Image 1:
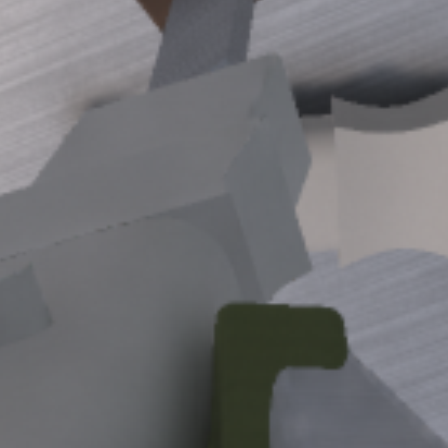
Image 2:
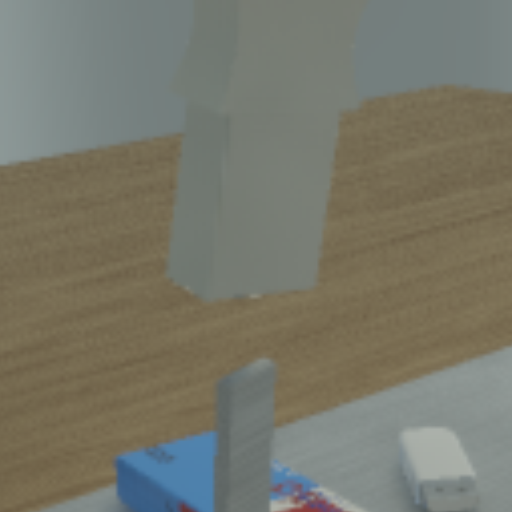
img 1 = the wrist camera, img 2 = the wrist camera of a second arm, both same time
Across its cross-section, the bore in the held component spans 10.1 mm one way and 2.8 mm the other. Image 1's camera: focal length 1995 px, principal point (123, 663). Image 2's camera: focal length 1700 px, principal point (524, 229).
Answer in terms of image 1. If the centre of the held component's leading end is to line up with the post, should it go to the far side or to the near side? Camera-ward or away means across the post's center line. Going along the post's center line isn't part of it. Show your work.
Image 1: leading end at (196, 138), post at (189, 106)
Image 2: leading end at (241, 283), post at (246, 367)
Let g be the gap along the axis, d the offset away from image 1's camera, and s the offset to the right in image 1
s ≈ 1.1 mm
In image 1 it looks 2.3 mm out along the axis: 0.3 g + 0.95 d - 0.01 s = 2.3
In image 2 it looks 10.4 mm out along the axis: 0.93 g + 0.37 d - 0.04 s = 10.4
Solving: g = 11.7 mm, d = -1.3 mm
Answer: far side
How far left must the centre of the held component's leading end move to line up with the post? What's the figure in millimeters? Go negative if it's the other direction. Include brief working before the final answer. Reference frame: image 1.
Leading end at (196, 138), post at (189, 106)
Gap along the axis ≈ 11.8 mm
Pushed straight on, it lands at (205, 93)
Its miss has a component of 13.6 px right
Scale that way ≈ 11.93 px/mm
Offset = 13.6 / 11.93 = 1.1 mm
Answer: 1.1
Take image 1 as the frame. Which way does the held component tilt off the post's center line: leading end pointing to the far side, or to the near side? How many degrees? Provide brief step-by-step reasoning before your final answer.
If it were straight, the held component would be seen about 18° from end-on
It's seen about 18° from end-on
Its back end leans 18 - 18 = 0°
Answer: 0 degrees
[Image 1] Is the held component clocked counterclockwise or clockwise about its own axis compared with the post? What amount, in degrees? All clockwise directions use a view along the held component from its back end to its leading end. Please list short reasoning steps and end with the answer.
Across its leading end, its midline runs from (178, 81) to (214, 194)
Matched to the post, that would run from (160, 90) to (232, 186)
So it's rolled about 20° clockwise
Answer: 20 degrees clockwise
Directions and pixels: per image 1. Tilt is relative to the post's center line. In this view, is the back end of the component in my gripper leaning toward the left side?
Yes
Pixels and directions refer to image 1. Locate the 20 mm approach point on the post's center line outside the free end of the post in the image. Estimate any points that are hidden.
(171, 187)
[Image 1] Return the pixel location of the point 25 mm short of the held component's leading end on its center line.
(140, 243)
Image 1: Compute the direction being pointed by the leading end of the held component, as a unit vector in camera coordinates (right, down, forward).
[0.18, -0.50, 0.84]
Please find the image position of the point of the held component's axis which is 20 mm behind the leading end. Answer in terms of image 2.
(262, 127)
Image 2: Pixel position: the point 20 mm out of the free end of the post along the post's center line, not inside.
(251, 216)
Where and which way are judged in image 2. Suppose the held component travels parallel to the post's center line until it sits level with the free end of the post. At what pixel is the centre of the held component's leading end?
(238, 372)
